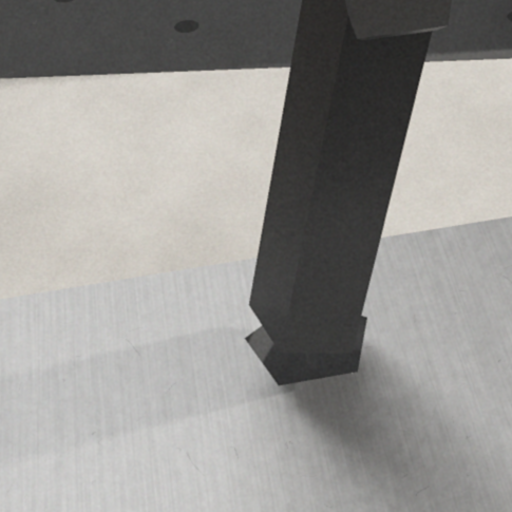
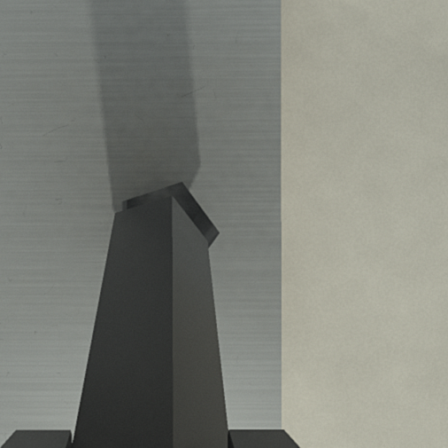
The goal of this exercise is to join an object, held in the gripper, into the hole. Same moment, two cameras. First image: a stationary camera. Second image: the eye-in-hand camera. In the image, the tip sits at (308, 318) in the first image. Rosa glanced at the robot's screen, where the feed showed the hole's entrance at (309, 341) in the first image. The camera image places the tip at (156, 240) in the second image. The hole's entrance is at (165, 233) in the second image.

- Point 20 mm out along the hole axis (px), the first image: (299, 253)
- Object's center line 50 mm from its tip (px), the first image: (362, 69)
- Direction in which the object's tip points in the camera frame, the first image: [-0.21, 0.75, 0.63]
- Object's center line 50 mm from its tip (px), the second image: (149, 399)
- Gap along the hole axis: 7.4 mm
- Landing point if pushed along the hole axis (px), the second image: (156, 233)
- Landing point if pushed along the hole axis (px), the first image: (312, 349)

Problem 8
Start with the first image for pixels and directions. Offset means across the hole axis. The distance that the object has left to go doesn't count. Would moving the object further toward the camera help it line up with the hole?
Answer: No

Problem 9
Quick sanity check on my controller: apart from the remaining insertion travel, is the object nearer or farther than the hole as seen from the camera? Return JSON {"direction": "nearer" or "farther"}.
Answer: {"direction": "nearer"}

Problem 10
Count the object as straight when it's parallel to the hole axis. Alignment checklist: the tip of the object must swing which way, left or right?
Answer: right

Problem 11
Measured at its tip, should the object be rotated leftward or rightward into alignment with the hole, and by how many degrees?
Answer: Rightward, 13°

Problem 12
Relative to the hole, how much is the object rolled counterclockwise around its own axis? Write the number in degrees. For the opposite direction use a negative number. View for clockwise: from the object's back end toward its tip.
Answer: 0

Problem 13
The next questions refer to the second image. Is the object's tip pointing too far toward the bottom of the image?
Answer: No

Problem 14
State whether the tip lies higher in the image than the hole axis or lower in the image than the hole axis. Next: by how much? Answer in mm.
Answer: Lower, 0.1 mm
